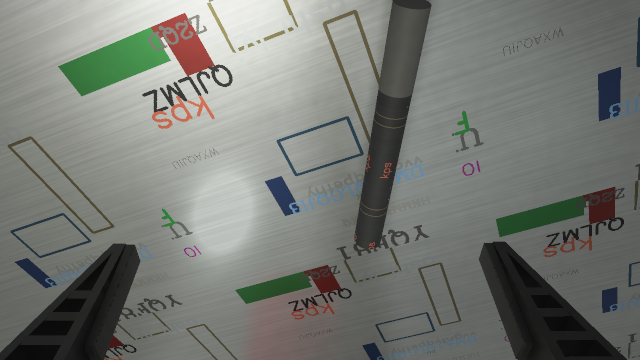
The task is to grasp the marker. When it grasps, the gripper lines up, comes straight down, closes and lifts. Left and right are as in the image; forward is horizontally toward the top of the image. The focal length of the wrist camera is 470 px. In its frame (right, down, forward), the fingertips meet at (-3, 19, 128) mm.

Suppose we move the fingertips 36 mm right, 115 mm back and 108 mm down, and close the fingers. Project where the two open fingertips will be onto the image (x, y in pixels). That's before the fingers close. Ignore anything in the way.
(296, 249) and (449, 248)

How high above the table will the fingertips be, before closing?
10 mm

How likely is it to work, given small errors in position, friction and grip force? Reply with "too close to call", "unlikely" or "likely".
unlikely
